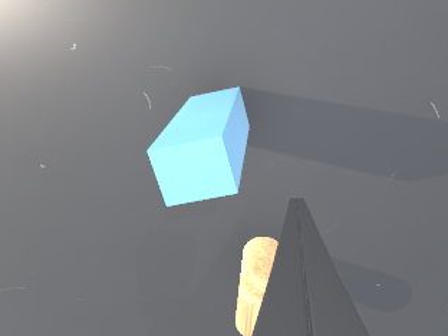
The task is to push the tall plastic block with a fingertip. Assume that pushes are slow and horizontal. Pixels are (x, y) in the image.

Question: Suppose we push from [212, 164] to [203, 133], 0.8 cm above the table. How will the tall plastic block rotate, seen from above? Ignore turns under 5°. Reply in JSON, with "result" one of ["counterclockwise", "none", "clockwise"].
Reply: {"result": "clockwise"}
